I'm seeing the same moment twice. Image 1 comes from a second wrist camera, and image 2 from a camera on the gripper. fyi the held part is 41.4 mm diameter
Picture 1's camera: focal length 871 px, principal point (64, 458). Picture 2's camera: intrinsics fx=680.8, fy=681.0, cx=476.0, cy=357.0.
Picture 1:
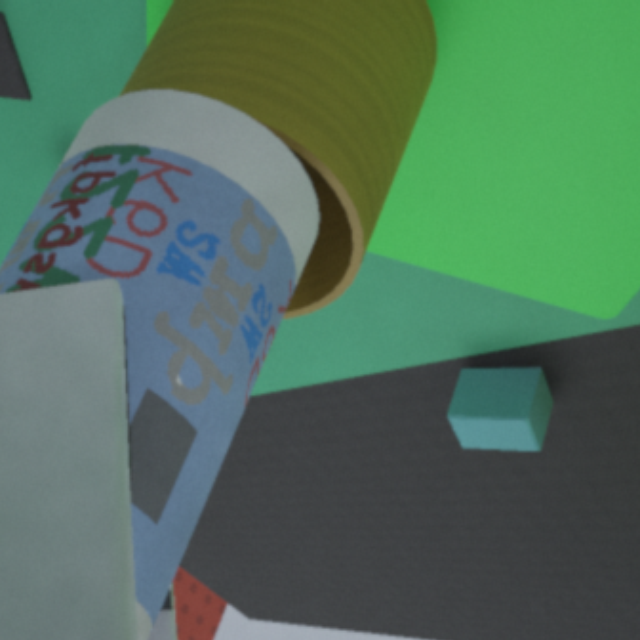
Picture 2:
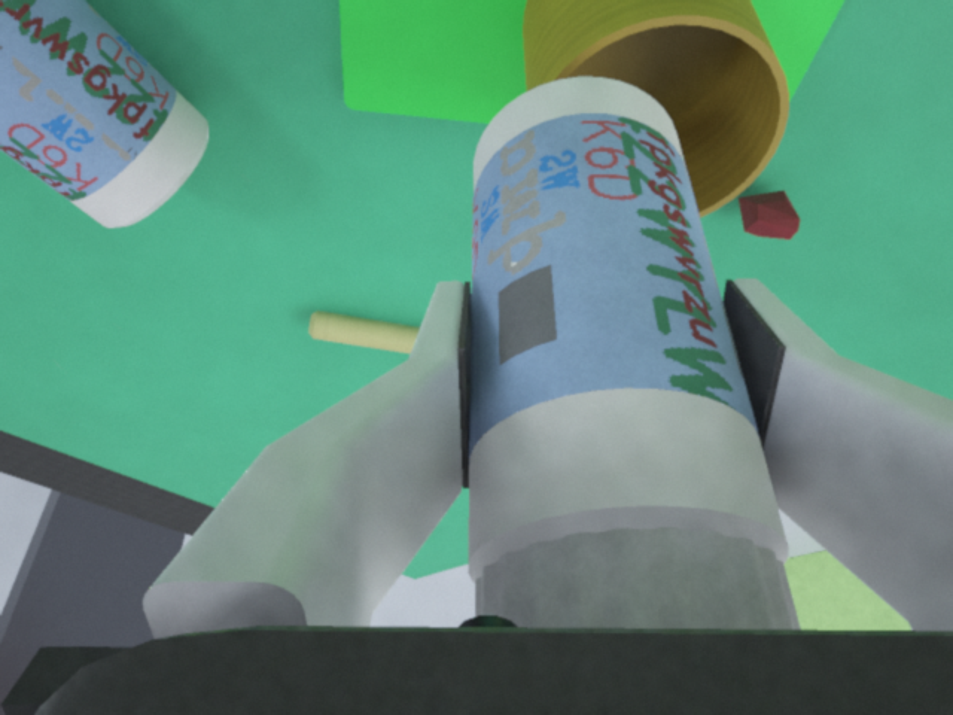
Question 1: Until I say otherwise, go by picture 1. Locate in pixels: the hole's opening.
(215, 225)
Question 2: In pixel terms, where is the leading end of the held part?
(195, 189)
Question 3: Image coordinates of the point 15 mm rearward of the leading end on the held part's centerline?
(161, 259)
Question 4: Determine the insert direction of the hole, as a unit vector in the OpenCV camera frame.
[0.42, -0.84, 0.36]
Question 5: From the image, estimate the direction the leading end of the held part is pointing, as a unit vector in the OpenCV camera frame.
[0.42, -0.84, 0.36]
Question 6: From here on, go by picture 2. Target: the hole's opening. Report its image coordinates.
(655, 140)
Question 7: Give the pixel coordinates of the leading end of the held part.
(573, 163)
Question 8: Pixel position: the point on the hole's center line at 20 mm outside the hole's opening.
(670, 202)
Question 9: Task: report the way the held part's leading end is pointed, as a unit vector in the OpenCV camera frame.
[0.01, -0.81, 0.59]
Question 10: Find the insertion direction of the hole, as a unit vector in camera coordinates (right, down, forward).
[0.01, -0.81, 0.59]
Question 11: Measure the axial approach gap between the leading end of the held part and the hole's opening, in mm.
9
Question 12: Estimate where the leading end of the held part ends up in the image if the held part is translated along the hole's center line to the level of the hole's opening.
(570, 136)
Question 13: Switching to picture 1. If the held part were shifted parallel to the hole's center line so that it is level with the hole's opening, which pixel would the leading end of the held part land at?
(216, 148)
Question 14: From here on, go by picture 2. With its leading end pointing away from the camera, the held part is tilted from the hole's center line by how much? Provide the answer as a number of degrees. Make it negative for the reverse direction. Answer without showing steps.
0
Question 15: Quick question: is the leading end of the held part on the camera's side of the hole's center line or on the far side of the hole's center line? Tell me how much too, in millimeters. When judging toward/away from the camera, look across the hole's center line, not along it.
6 mm to the camera's side
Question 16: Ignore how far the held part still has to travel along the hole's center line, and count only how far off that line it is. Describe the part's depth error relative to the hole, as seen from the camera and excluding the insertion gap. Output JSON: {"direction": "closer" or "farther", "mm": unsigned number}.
{"direction": "closer", "mm": 6}
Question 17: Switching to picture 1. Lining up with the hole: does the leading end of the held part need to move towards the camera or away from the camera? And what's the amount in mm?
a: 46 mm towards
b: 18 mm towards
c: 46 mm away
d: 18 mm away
d
